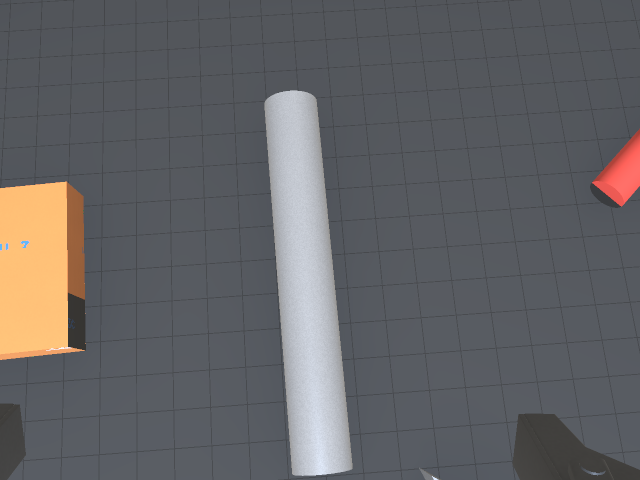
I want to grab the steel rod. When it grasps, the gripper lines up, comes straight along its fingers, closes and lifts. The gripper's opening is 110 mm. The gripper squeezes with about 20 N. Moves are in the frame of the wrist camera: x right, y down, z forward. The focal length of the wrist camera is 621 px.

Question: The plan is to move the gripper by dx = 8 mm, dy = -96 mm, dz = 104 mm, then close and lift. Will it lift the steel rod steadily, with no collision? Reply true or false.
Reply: false

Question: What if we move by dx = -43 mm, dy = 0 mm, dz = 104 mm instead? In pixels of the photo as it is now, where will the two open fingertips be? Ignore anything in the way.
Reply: [40, 348] and [321, 353]
